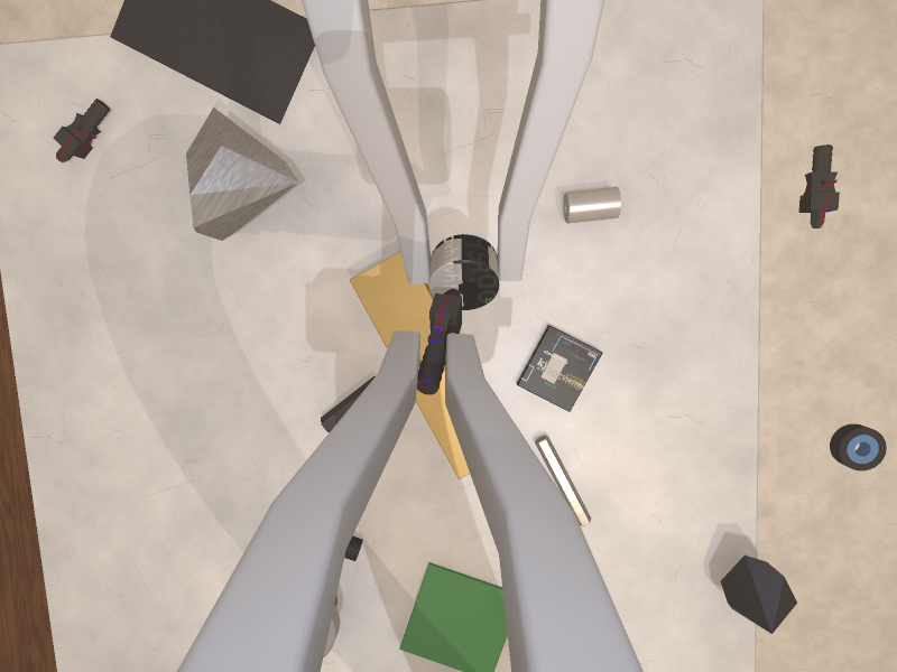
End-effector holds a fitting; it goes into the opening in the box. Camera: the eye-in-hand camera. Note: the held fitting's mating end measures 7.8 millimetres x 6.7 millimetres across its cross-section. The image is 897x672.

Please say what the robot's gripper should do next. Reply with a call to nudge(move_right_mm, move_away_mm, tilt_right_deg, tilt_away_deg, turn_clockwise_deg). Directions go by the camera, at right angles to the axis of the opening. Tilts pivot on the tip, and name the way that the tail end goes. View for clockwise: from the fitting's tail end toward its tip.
nudge(5.8, -1.5, 10, 2, -2)
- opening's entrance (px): [468, 288]
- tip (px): [453, 292]
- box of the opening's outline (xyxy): [458, 281, 478, 296]
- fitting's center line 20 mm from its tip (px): [443, 328]
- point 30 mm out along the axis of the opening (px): [468, 347]
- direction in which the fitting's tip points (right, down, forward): [0.20, -0.73, 0.65]

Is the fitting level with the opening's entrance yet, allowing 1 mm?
yes
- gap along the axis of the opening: 1 mm
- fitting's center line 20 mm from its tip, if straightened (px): [453, 330]
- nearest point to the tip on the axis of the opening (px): [468, 289]
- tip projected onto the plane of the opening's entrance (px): [453, 291]
